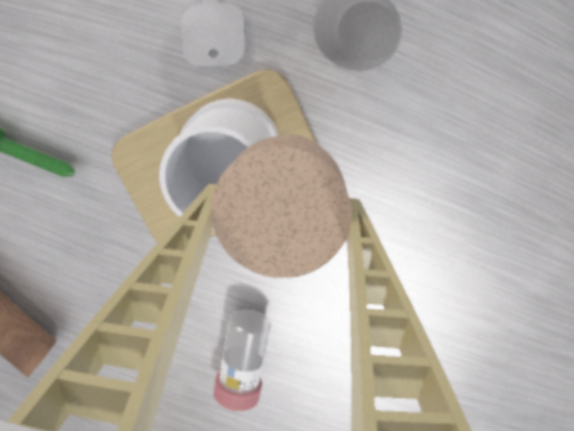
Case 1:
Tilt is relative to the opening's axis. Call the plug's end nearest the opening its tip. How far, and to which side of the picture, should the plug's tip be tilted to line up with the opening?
1.7° to the left
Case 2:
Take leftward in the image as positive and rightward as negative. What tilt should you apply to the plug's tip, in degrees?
1.7°
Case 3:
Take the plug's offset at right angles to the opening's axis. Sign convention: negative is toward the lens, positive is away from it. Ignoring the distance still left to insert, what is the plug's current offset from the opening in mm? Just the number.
-15
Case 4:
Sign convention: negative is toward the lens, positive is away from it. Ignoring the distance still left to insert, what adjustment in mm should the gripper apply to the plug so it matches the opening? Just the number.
15
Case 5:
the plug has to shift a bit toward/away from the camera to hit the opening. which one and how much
away, 15 mm
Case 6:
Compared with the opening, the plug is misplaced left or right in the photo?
Right
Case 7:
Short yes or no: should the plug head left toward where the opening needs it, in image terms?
Yes
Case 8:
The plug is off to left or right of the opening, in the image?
Right
